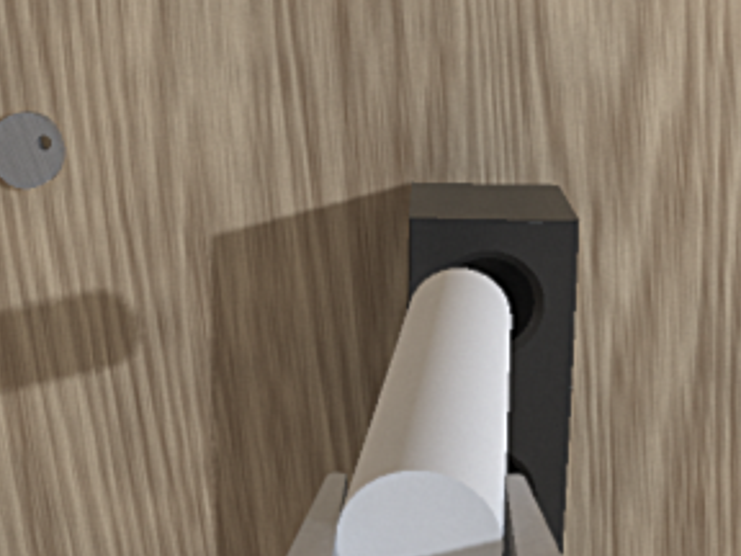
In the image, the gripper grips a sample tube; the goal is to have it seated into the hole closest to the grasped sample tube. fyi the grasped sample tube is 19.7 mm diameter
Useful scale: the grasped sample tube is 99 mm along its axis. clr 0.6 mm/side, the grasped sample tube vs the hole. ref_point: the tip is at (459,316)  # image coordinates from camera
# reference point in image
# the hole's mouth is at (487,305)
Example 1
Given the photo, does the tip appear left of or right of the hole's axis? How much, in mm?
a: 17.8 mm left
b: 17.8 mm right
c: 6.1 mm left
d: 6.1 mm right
c

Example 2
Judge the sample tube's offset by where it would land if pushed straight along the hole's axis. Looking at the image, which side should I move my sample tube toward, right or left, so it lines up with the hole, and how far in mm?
Right, 6.1 mm

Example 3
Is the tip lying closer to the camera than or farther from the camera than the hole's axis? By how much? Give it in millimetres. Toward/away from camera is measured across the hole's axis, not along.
closer, 7.2 mm

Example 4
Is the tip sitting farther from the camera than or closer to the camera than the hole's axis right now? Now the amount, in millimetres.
closer, 7.2 mm

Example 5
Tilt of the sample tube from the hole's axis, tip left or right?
right

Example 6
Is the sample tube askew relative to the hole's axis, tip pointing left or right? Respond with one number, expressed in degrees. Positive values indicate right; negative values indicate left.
4

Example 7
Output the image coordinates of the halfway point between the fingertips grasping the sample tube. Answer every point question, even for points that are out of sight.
(425,485)

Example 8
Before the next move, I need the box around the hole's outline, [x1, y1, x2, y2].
[440, 259, 535, 350]

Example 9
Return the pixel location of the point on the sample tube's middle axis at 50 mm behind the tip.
(443,405)

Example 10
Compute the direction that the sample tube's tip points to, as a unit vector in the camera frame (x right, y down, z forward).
[0.06, -0.01, 1.00]

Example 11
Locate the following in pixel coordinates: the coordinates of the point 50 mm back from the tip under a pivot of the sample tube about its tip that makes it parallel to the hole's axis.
(466,404)

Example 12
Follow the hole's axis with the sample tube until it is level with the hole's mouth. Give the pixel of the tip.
(456,277)

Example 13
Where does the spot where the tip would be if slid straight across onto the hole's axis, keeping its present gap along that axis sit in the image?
(495,347)

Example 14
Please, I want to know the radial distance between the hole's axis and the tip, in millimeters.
9.4 mm
